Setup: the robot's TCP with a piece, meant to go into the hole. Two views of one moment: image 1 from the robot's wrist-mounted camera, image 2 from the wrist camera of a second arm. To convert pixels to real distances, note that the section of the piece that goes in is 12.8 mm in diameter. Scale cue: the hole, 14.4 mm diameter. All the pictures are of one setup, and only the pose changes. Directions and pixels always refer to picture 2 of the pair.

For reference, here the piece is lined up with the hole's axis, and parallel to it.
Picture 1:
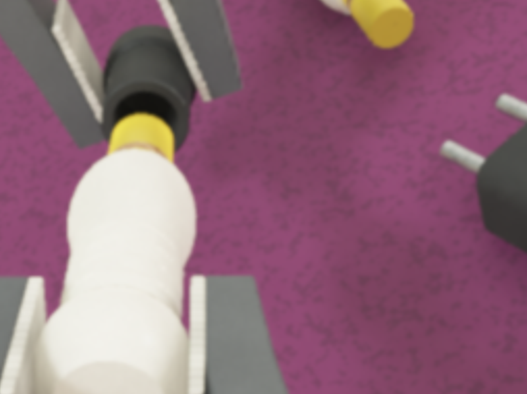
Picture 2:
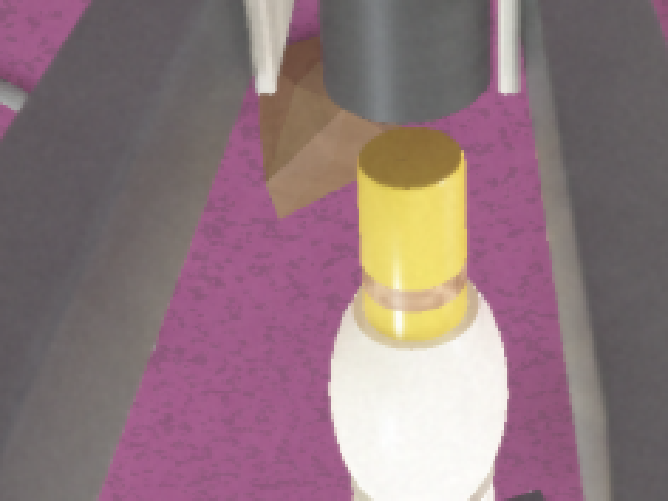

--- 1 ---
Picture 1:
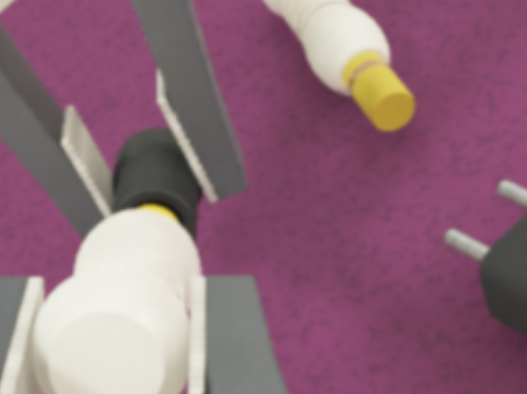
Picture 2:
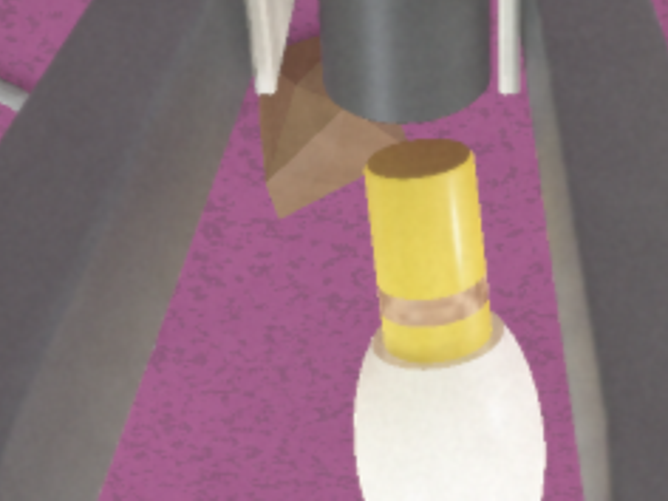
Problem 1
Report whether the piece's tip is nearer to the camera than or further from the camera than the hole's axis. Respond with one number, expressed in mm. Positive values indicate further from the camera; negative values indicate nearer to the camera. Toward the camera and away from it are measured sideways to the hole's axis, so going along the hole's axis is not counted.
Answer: -3
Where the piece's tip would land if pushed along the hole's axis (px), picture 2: (416, 91)
